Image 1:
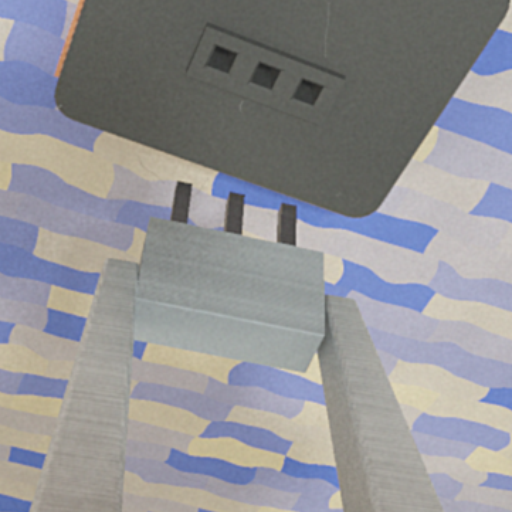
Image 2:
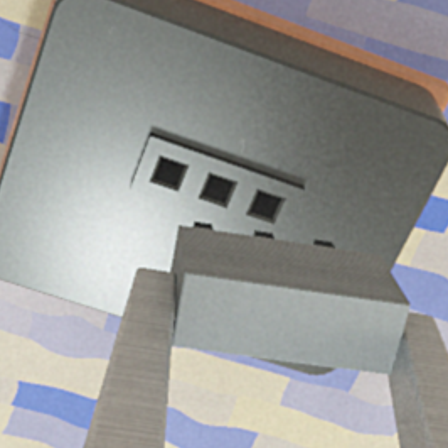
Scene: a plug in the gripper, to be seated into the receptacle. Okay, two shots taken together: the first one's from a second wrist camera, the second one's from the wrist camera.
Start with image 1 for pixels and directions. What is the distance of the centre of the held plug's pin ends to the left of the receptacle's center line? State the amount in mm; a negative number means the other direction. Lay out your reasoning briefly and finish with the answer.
Leading end at [235, 198], receptacle at [265, 77]
Gap along the axis ≈ 41.0 mm
Pushed straight in, it lands at [234, 108]
Its miss has a component of 32.6 px left
Scale that way ≈ 3.9 px/mm
Offset = 32.6 / 3.9 = 8.4 mm
Final answer: 8.4
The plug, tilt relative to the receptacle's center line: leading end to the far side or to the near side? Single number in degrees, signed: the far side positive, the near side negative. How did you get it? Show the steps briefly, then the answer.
If it were straight, the plug would be seen about 35° from end-on
It's seen about 43° from end-on
Its tail end leans 43 - 35 = 8° to the far side, so its leading end points to the near side
Final answer: -8
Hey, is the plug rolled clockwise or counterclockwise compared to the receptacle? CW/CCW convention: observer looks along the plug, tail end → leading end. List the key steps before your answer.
Across its leading end, its midline runs from [175, 186] to [294, 211]
Matched to the receptacle, that would run from [178, 178] to [291, 218]
So it's rolled about 10° counterclockwise
Final answer: Counterclockwise
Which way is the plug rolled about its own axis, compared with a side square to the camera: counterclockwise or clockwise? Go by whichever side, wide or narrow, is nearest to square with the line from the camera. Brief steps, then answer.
Across its leading end, its midline runs from [175, 186] to [294, 211]
Square to the camera, that would run from [174, 193] to [296, 203]
So it's rolled about 10° clockwise
Final answer: Clockwise
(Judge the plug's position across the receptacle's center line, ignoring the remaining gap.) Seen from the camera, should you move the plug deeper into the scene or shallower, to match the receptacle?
Shallower
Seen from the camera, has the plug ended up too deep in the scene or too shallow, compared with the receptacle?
Too deep
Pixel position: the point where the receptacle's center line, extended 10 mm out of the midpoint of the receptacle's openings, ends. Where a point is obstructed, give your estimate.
[267, 97]
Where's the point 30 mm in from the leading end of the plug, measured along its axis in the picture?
[226, 299]
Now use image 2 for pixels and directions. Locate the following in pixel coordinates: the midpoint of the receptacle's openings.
[217, 190]
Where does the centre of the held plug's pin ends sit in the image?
[261, 240]
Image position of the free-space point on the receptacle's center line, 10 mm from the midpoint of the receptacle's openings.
[218, 209]
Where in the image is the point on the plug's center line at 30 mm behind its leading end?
[283, 301]
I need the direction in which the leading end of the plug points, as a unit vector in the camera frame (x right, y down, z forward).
[-0.10, -0.37, 0.92]
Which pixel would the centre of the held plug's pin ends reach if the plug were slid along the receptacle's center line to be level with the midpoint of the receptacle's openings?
[251, 154]
